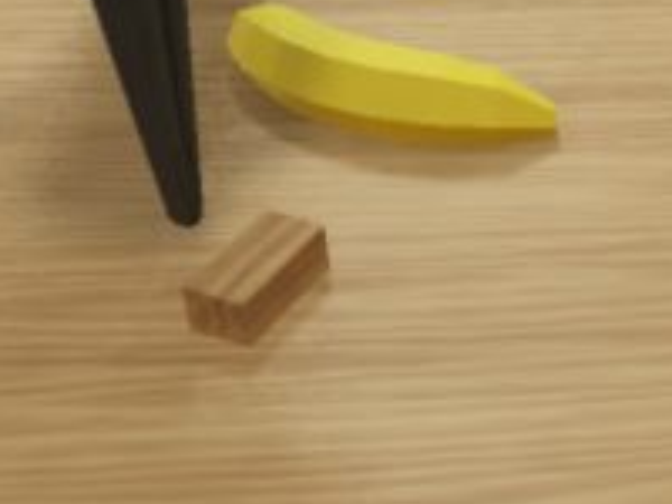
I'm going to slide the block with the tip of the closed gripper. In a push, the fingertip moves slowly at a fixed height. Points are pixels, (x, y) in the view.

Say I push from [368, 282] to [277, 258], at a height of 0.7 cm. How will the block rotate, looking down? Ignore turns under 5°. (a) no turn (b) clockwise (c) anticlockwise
c
